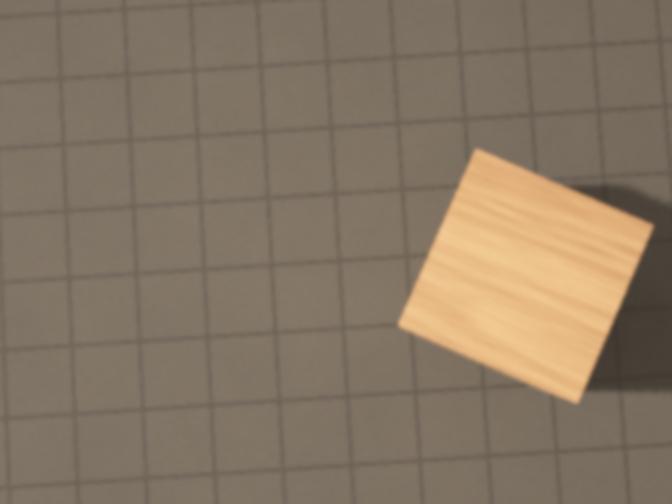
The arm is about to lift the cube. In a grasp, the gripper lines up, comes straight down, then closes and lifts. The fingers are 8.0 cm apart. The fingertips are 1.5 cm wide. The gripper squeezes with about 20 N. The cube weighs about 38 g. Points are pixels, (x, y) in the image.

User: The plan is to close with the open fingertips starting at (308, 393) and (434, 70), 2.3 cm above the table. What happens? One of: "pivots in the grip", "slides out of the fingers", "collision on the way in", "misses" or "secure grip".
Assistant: misses
